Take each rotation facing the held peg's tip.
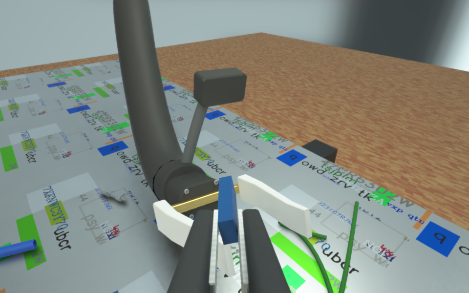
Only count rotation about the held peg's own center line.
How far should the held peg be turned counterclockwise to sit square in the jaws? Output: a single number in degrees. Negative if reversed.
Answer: 13

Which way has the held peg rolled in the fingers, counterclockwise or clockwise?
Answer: clockwise
